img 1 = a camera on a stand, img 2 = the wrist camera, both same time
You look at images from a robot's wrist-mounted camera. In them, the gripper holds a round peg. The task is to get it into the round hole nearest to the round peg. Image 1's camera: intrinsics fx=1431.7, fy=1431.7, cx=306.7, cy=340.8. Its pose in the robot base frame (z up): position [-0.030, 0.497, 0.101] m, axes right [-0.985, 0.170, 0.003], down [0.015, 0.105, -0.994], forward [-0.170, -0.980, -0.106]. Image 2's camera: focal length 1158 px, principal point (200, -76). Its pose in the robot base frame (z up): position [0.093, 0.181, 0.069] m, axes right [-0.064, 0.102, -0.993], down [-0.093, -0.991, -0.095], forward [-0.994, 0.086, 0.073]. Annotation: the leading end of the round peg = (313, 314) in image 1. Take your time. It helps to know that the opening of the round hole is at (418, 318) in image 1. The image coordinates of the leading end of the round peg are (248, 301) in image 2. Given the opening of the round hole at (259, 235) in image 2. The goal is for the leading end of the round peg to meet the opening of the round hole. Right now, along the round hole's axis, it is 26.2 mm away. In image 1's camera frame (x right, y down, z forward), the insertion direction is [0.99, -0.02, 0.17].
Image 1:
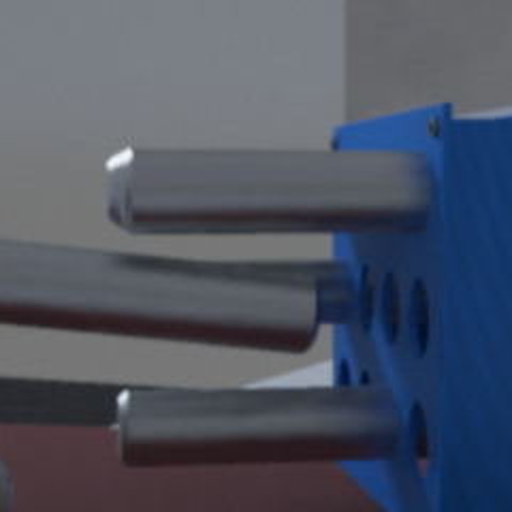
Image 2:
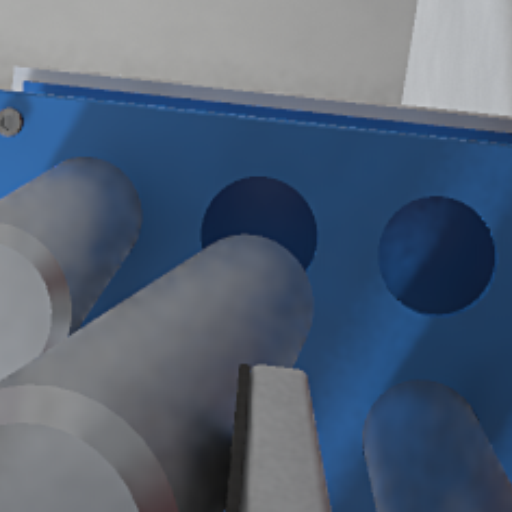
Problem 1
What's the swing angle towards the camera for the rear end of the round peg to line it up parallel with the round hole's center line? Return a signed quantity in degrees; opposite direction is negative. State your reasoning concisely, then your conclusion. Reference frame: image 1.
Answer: If it were straight, the round peg would be seen about 80° from end-on
It's seen about 76° from end-on
Its rear end leans 80 - 76 = 4° towards the camera, so its tip points away from the camera
=> -4
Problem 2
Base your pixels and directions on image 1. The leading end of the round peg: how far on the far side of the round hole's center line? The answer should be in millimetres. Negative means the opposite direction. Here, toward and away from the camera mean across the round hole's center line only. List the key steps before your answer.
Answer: Tip at (313, 314), round hole at (418, 318)
Gap along the axis ≈ 26.2 mm
Pushed straight in, it lands at (413, 313)
Its miss has a component of 5.4 px away from the camera
Scale that way ≈ 0.96 px/mm
Offset = 5.4 / 0.96 = 5.6 mm
=> 5.6
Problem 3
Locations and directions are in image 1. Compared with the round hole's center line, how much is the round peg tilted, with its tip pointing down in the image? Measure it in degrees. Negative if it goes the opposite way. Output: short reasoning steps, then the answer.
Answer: Tip at (313, 314)
50 mm back along its center line: (117, 293)
If it were straight, that would be at (115, 317)
The difference has a component of 23.4 px up in the image
At about 4.04 px/mm, that's 23.4 / 4.04 = 5.8 mm
Its rear end leans asin(5.8 / 50) = 7° that way, so its tip points down in the image
=> 7
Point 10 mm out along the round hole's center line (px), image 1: (380, 318)
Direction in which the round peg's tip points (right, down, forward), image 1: [0.97, 0.10, 0.23]
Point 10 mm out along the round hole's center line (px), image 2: (258, 245)
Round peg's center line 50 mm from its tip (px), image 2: (188, 369)
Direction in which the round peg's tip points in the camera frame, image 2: [0.18, 0.16, 0.97]
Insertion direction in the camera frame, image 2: [0.06, 0.09, 0.99]
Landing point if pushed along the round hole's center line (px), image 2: (252, 267)
